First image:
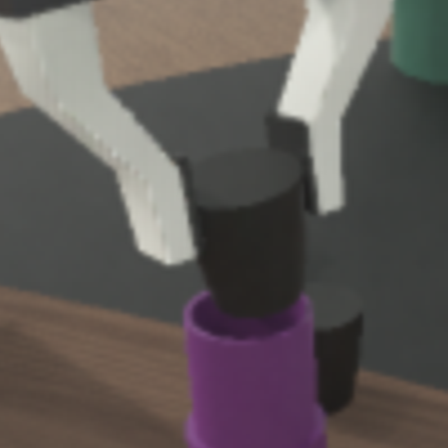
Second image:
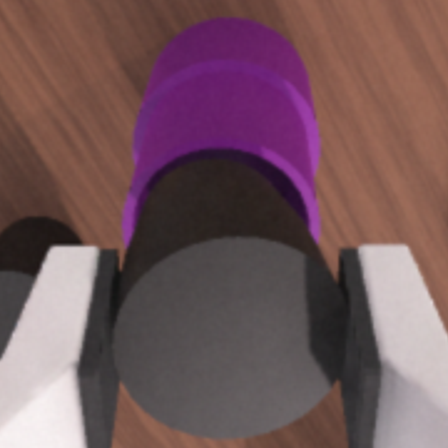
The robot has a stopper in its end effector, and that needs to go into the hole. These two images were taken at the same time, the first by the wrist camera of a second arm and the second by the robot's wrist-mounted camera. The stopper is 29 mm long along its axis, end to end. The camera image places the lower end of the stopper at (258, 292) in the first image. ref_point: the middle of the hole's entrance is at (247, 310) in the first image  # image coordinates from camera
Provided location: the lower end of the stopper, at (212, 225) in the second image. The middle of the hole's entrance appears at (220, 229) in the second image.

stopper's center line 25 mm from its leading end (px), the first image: (241, 194)
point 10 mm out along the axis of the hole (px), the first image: (245, 271)
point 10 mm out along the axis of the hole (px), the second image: (218, 263)
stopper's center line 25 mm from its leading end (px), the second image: (229, 323)
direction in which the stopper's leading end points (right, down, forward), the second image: [-0.09, -0.42, 0.90]
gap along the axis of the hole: 0.0057 m
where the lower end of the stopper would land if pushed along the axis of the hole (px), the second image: (213, 207)
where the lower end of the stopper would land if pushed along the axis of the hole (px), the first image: (260, 315)

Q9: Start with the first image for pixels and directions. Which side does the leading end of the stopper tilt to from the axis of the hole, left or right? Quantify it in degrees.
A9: right, 6 degrees

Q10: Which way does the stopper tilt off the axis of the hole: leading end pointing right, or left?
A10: right

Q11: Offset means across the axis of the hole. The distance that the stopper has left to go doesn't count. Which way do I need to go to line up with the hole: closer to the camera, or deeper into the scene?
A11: Deeper into the scene.

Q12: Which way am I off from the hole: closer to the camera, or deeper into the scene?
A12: Closer to the camera.

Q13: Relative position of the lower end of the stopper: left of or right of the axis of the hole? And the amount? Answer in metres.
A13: right, 0.0027 m

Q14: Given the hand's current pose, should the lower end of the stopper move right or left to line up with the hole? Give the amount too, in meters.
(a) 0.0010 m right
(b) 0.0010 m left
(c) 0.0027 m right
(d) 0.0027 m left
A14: d

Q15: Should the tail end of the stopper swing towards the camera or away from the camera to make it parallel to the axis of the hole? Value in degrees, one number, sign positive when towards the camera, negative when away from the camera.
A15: -4

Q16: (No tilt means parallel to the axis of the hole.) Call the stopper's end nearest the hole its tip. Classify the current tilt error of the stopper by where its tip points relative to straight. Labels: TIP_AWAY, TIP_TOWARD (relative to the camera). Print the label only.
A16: TIP_AWAY

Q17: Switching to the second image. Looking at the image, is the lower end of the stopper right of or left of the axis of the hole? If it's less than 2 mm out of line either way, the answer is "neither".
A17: neither
